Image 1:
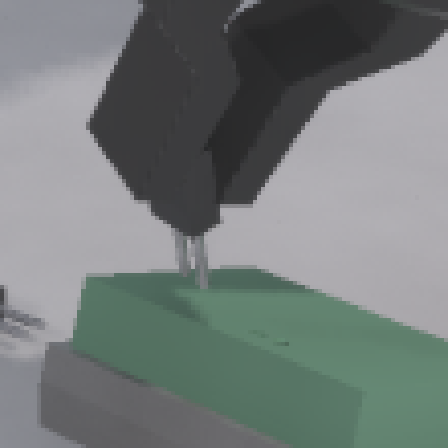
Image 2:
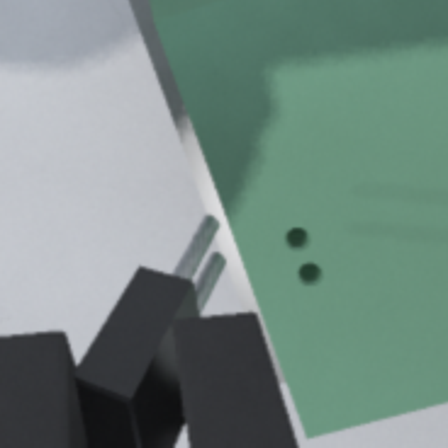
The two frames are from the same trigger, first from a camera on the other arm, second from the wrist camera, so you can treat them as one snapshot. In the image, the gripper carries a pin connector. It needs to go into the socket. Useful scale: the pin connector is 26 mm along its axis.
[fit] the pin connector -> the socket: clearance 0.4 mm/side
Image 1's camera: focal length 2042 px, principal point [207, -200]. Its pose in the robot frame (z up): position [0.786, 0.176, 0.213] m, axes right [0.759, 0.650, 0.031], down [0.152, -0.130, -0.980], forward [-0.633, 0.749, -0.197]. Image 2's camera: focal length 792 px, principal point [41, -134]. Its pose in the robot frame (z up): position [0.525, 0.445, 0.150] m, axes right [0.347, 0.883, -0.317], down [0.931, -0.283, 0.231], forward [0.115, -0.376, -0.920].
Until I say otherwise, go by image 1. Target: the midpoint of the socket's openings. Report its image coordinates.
[268, 337]
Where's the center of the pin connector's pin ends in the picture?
[195, 278]
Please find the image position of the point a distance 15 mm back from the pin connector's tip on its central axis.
[183, 202]
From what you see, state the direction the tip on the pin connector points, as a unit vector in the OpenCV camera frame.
[0.13, 0.91, 0.38]
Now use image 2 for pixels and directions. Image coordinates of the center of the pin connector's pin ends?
[214, 240]
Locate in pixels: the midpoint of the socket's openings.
[304, 256]
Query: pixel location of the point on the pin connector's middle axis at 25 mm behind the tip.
[117, 425]
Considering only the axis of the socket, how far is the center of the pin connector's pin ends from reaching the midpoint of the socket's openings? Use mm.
7.1 mm
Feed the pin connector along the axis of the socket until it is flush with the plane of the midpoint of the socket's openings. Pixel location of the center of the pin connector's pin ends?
[206, 205]
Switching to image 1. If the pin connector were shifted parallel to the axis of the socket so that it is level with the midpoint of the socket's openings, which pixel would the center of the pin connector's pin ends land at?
[186, 320]
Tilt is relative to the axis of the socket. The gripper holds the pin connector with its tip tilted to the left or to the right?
The tip is tilted to the right.
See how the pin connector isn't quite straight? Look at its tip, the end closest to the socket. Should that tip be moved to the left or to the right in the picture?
Left
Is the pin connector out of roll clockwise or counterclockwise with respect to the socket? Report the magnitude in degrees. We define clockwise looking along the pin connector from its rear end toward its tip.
Clockwise, 11 degrees
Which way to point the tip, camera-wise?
Toward the camera.
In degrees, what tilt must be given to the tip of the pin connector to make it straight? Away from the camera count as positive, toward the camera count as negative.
-26°
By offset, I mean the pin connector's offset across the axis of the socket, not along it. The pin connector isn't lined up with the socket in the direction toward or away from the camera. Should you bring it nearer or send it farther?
Farther
